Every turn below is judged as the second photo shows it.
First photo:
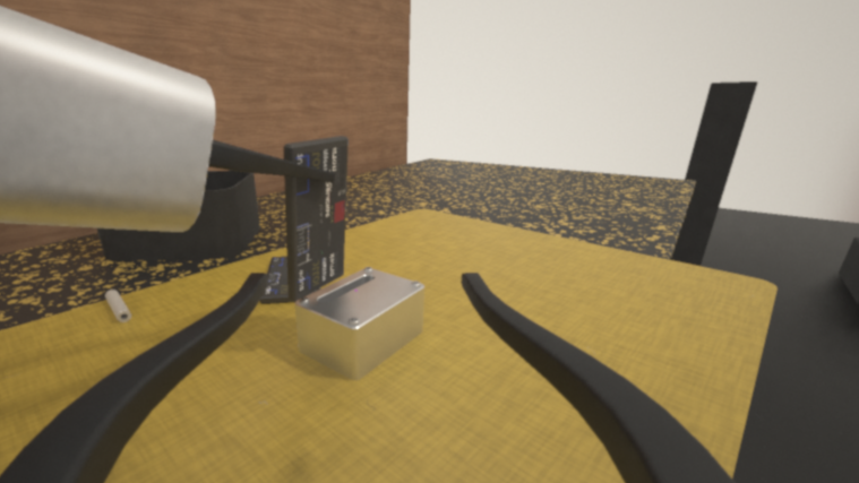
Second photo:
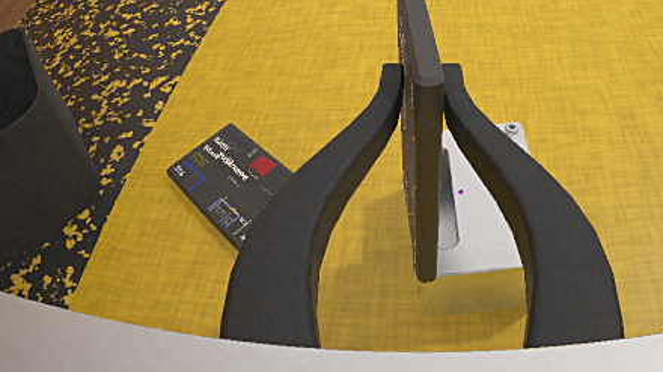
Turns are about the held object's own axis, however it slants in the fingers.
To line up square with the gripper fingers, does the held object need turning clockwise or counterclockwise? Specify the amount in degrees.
7° clockwise
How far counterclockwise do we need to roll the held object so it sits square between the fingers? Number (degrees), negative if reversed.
-7
